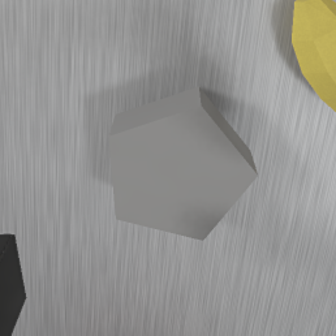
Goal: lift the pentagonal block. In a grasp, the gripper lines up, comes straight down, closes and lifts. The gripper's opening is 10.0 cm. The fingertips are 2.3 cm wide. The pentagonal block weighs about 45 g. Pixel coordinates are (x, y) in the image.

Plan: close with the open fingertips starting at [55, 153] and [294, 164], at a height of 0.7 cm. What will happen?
It's held firmly, and lifts cleanly.
